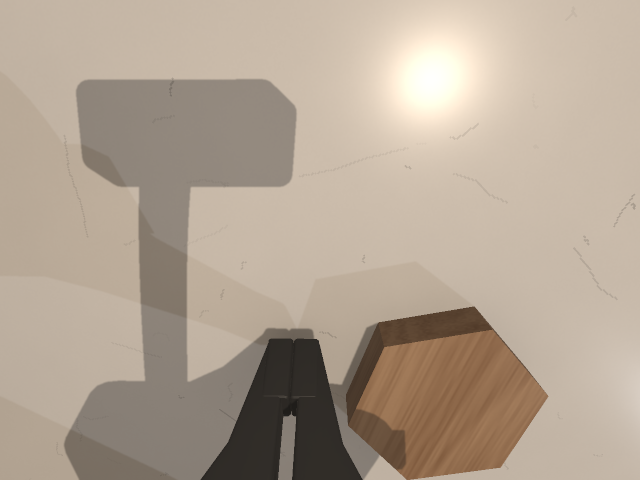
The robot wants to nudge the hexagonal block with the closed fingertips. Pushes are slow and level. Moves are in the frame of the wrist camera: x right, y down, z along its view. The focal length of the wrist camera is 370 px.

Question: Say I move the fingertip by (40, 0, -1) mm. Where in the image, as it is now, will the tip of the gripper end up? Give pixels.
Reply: (408, 349)

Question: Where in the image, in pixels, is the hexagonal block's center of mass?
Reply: (439, 395)

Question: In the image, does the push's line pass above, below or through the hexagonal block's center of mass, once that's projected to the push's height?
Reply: Above it

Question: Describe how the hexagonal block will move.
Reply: It slides, and turns clockwise by about 15° (seen from above).
